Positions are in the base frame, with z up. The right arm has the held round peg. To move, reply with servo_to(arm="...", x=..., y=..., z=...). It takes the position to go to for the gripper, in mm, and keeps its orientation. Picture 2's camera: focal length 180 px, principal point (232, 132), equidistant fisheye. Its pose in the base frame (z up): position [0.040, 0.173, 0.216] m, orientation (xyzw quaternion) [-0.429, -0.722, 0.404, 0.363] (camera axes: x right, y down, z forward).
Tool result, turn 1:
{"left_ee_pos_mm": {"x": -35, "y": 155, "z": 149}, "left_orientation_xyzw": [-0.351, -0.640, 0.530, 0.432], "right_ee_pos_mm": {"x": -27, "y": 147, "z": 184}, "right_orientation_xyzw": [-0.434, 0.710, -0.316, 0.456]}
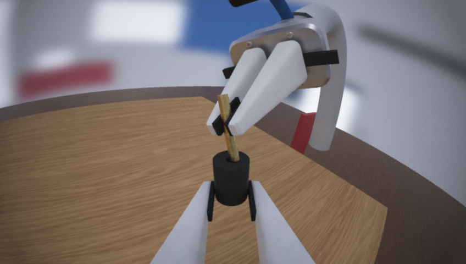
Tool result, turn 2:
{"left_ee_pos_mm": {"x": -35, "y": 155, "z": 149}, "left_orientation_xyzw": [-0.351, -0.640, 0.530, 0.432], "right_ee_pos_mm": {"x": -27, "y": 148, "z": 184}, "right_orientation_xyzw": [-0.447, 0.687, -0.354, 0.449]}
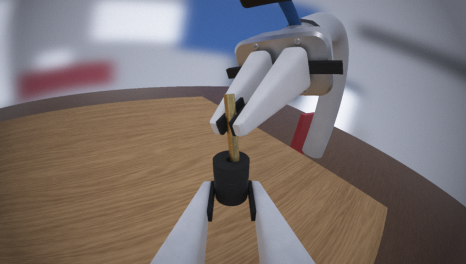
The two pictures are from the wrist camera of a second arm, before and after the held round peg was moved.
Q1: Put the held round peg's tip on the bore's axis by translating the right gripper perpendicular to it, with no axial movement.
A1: servo_to(arm="right", x=-27, y=146, z=184)
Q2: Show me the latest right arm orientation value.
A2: [-0.447, 0.687, -0.354, 0.449]
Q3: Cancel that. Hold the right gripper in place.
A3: servo_to(arm="right", x=-27, y=148, z=184)
